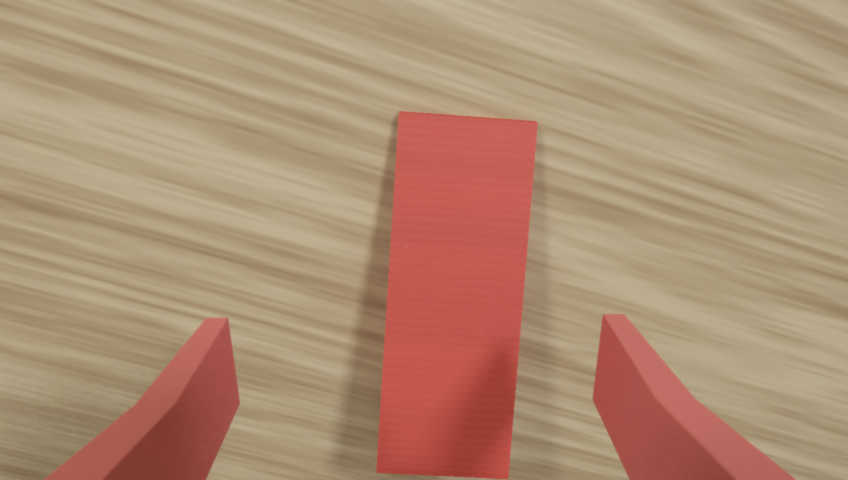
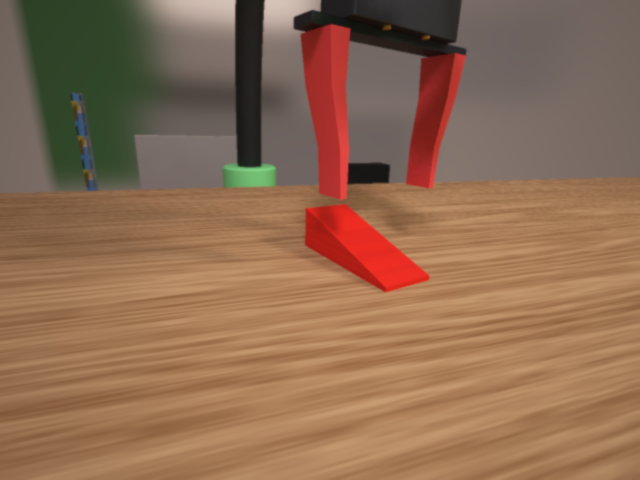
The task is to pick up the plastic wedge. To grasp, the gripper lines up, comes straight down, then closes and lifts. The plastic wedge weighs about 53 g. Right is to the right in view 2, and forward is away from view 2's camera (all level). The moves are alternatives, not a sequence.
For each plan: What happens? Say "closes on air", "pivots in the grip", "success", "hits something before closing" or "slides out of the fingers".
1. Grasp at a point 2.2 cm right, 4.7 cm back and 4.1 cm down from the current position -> closes on air
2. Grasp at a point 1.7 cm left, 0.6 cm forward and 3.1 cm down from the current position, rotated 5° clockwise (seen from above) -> success
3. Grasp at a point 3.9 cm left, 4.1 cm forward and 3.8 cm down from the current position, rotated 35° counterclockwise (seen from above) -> slides out of the fingers
